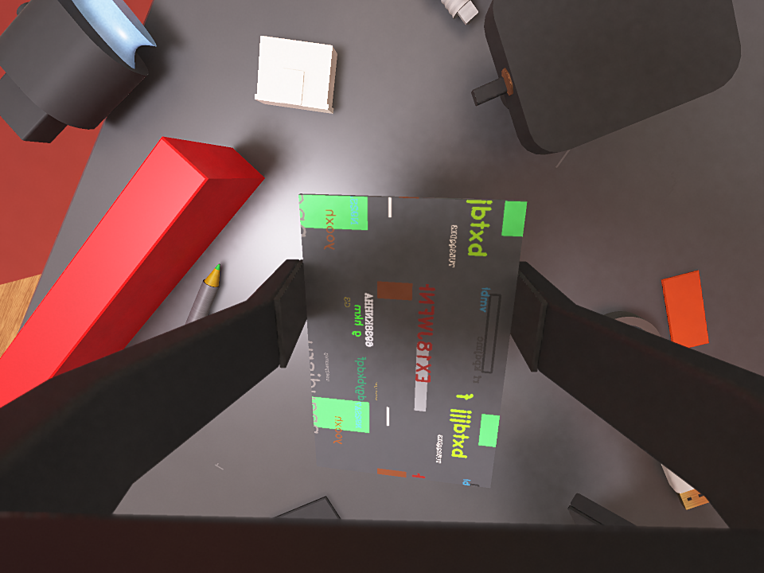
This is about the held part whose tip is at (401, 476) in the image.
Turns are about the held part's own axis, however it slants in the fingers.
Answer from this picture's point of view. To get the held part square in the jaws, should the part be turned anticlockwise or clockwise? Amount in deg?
8° anticlockwise
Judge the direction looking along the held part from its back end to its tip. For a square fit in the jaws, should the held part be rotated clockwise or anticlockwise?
Anticlockwise
